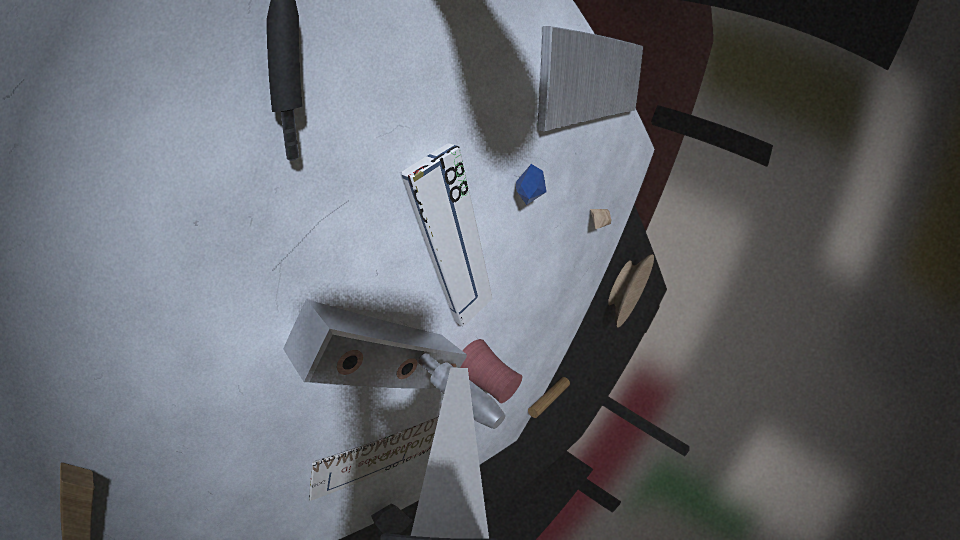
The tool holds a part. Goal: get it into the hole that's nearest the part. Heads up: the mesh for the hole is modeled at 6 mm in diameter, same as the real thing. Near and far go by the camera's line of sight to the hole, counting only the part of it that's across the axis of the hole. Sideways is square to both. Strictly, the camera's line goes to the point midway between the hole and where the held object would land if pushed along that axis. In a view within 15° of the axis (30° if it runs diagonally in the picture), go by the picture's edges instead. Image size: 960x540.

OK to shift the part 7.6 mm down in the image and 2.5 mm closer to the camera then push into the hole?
Yes. It's already straight, so go ahead.
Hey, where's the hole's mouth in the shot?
(407, 368)
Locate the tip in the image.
(422, 357)
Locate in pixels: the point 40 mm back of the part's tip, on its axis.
(496, 419)
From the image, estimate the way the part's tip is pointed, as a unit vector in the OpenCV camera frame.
[-0.72, -0.42, 0.55]
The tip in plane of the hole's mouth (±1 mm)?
Yes
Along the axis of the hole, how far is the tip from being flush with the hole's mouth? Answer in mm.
0.2 mm
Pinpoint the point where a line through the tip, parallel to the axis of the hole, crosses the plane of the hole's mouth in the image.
(422, 357)
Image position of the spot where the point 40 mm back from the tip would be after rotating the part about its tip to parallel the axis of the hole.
(496, 419)
